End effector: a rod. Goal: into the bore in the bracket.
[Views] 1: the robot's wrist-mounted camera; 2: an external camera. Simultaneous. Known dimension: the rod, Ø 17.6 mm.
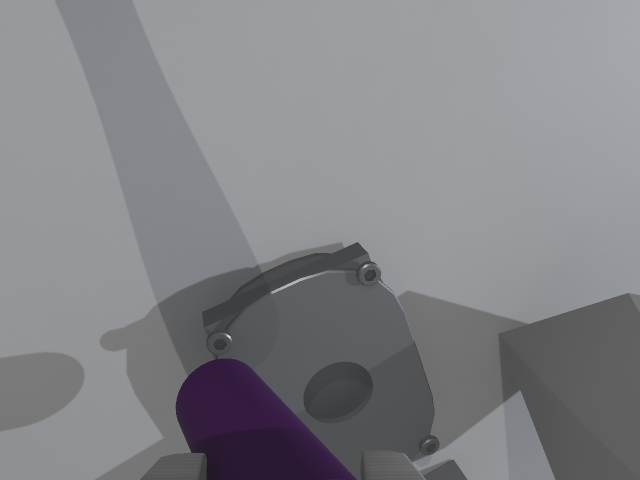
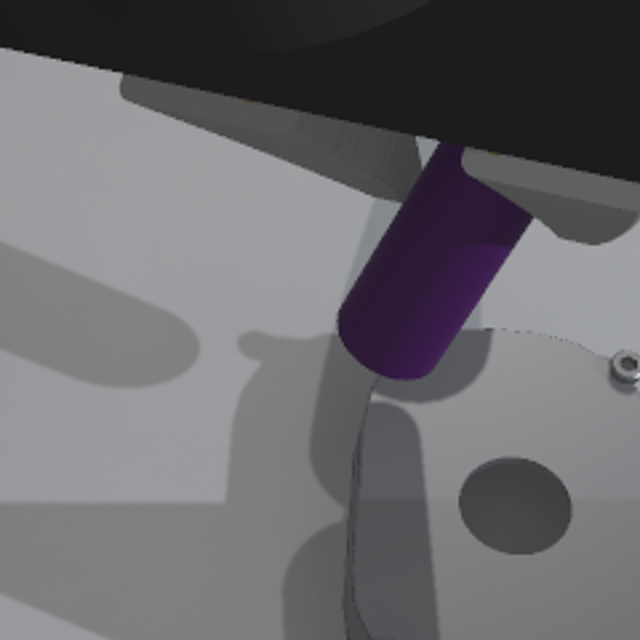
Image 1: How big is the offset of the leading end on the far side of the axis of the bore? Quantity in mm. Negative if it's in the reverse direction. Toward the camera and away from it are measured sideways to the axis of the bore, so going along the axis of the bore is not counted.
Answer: -18.2
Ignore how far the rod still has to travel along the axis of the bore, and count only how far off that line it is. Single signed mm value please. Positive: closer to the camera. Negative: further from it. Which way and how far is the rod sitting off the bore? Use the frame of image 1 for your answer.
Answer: 18.2
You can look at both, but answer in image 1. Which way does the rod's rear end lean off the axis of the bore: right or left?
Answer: right
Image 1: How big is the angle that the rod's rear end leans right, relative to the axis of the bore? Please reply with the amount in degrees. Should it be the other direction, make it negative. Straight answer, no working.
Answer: 14
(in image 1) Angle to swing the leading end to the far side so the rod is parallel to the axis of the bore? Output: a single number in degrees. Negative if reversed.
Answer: -10
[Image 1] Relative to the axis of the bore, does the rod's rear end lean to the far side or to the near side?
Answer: near side
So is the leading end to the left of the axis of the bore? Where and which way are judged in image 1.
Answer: yes
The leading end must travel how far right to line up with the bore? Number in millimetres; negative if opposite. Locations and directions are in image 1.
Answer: 25.3
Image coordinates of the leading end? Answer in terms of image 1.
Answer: (220, 400)
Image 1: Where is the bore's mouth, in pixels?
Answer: (338, 393)
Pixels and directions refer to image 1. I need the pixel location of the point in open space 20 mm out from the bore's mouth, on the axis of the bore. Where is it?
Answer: (366, 451)
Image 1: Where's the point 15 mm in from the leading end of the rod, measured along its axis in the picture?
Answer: (241, 433)
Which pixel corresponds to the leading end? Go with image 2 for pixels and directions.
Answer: (388, 335)
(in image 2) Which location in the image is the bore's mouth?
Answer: (515, 505)
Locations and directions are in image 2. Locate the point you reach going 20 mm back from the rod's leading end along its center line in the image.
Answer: (443, 249)
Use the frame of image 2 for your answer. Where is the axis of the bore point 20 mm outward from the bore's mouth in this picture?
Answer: (541, 435)
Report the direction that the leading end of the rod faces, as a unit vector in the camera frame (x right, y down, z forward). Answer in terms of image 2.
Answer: [-0.30, 0.47, 0.83]
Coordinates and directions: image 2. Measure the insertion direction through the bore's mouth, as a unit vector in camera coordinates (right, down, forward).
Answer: [-0.03, 0.38, 0.92]
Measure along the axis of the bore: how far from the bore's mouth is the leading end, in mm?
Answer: 11.3 mm
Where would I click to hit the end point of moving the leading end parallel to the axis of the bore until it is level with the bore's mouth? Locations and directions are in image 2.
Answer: (378, 376)
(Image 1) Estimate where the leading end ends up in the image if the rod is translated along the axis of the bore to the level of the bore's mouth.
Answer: (216, 369)
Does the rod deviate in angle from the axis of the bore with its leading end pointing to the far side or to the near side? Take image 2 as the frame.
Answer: near side
